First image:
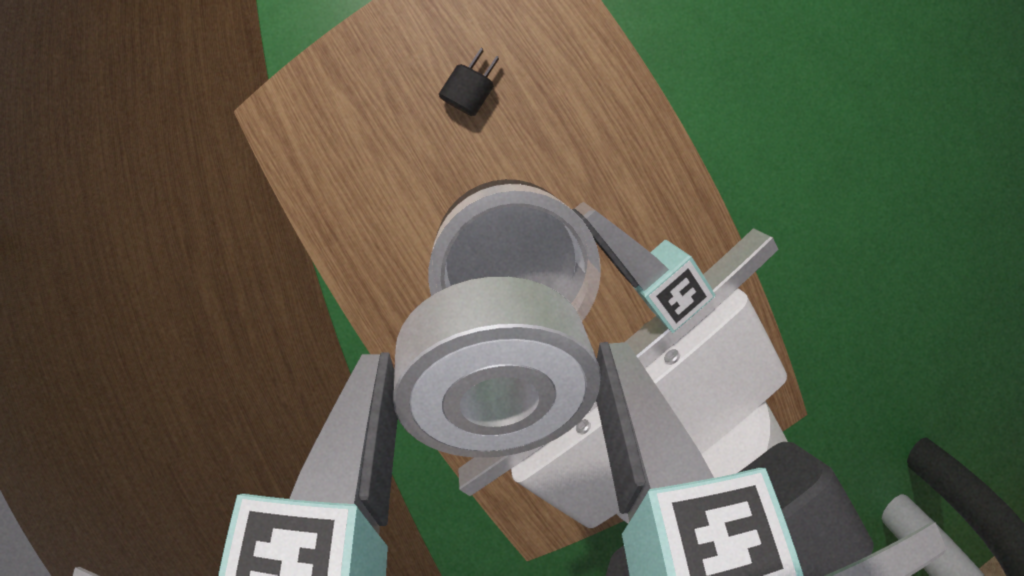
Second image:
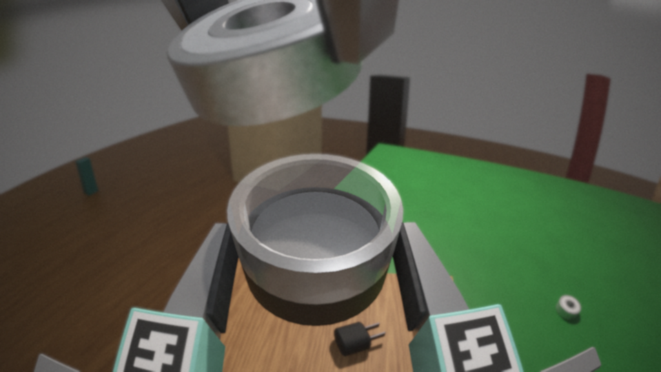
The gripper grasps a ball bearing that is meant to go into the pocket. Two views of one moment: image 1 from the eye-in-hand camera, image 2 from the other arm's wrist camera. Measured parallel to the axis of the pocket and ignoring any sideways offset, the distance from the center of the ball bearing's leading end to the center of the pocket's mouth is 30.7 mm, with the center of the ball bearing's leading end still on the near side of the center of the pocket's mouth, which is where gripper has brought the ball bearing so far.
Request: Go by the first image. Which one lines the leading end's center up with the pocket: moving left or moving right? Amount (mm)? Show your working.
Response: Leading end at (491, 354), pocket at (516, 277)
Gap along the axis ≈ 30.7 mm
Pushed straight in, it lands at (484, 292)
Its miss has a component of 34.2 px left
Scale that way ≈ 4.17 px/mm
Offset = 34.2 / 4.17 = 8.2 mm
So: 8.2 mm right
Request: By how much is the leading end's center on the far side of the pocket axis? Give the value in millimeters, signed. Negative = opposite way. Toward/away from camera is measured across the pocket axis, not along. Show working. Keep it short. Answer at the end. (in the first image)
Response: The first image: leading end at (491, 354), pocket at (516, 277)
The second image: leading end at (273, 67), pocket at (315, 199)
Let g be the gap along the axis, d the offset away from the first image's camera, and s the offset to the right in the first image
s ≈ -8.2 mm
In the first image it looks 11.5 mm out along the axis: 0.34 g + 0.93 d + 0.11 s = 11.5
In the second image it looks 25.0 mm out along the axis: 0.76 g - 0.56 d - 0.33 s = 25.0
Solving: g = 30.8 mm, d = 2.1 mm
So: 2.1
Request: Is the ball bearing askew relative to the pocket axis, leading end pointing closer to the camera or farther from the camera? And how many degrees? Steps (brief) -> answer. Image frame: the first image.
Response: If it were straight, the ball bearing would be seen about 29° from end-on
It's seen about 46° from end-on
Its tail end leans 46 - 29 = 17° farther from the camera, so its leading end points closer to the camera
So: 17° closer
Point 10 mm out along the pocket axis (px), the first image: (521, 292)
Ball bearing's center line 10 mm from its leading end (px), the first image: (498, 397)
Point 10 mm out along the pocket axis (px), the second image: (315, 164)
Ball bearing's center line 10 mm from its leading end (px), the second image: (260, 20)
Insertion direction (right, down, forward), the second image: [-0.02, 0.79, 0.61]
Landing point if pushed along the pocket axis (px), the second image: (281, 193)
